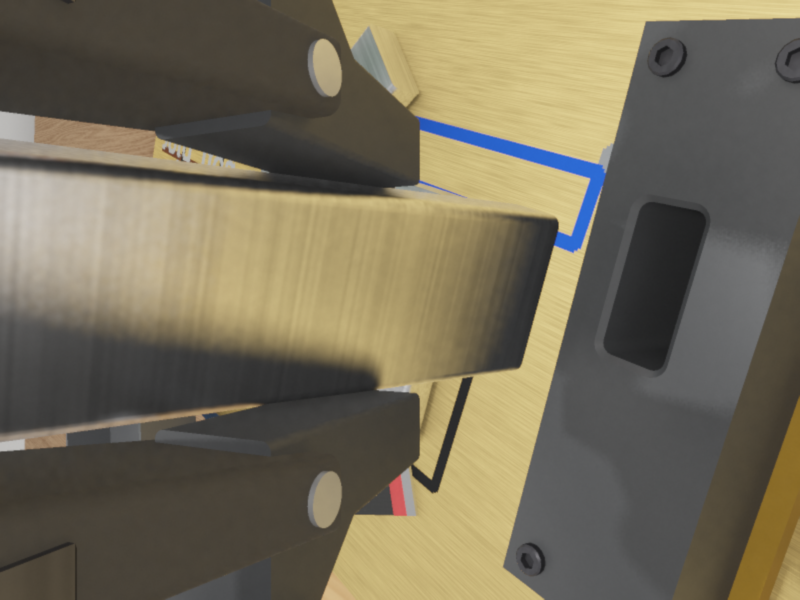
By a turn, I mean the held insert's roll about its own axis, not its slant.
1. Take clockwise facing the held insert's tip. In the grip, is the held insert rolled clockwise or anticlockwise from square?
anticlockwise
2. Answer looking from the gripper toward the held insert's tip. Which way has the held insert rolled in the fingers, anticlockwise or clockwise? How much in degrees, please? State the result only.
clockwise, 19°
